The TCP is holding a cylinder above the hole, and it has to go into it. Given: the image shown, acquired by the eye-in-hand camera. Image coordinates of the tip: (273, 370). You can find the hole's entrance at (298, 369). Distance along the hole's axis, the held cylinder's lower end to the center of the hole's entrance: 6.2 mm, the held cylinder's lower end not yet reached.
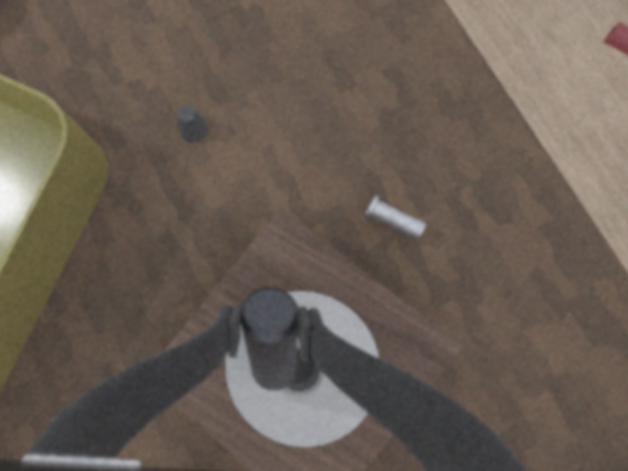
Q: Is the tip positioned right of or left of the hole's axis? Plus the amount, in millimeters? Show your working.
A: Tip at (273, 370), hole at (298, 369)
Gap along the axis ≈ 6.2 mm
Pushed straight in, it lands at (273, 368)
Its miss has a component of 25.1 px left
Scale that way ≈ 2.17 px/mm
Offset = 25.1 / 2.17 = 11.6 mm
So: Left, 11.6 mm

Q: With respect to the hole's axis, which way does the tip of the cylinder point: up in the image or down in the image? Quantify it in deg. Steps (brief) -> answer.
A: Tip at (273, 370)
50 mm back along its center line: (270, 333)
If it were straight, that would be at (272, 382)
The difference has a component of 48.0 px up in the image
At about 2.8 px/mm, that's 48.0 / 2.8 = 17.1 mm
Its rear end leans asin(17.1 / 50) = 20° that way, so its tip points down in the image
So: Down, 20 degrees

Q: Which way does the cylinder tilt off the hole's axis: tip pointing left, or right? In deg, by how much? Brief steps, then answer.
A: Tip at (273, 370)
50 mm back along its center line: (270, 333)
If it were straight, that would be at (272, 382)
The difference has a component of 1.1 px left
At about 2.77 px/mm, that's 1.1 / 2.77 = 0.4 mm
Its rear end leans asin(0.4 / 50) = 0° that way
So: 0 degrees
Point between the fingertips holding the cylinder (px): (269, 321)
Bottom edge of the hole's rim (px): (299, 392)
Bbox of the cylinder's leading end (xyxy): [255, 353, 291, 387]
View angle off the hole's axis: 5 degrees
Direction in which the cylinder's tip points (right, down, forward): [0.11, 0.45, 0.89]
